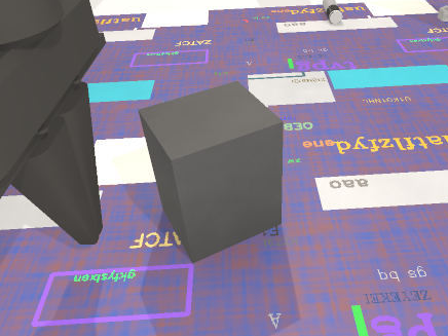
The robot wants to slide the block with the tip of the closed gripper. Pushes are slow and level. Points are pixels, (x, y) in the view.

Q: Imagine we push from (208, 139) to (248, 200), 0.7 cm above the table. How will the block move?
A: It slides, and turns clockwise by about 55° (seen from above).
